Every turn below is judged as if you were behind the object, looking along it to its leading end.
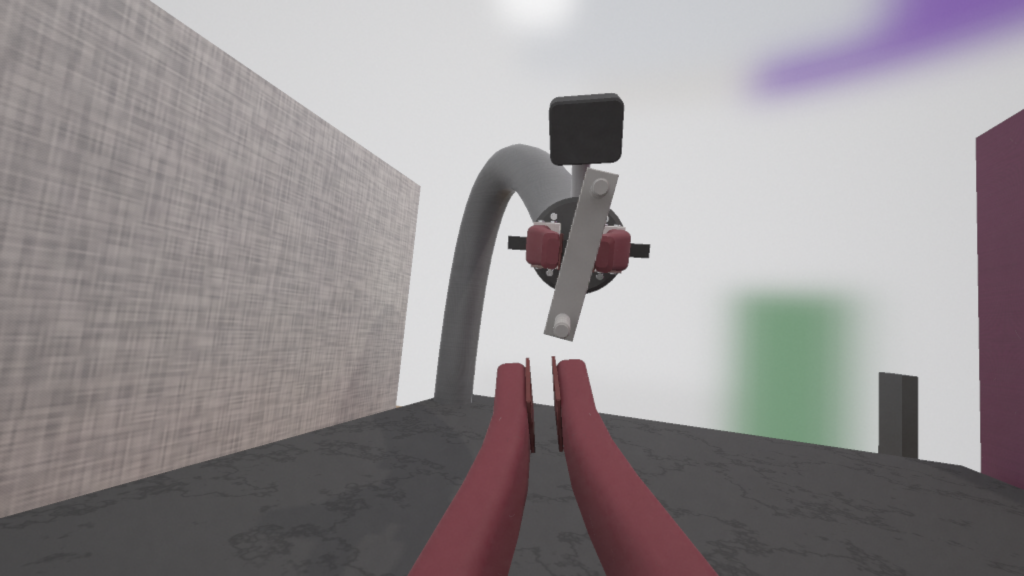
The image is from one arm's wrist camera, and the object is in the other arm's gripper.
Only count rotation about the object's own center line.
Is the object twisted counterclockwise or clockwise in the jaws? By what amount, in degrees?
Counterclockwise, 10 degrees
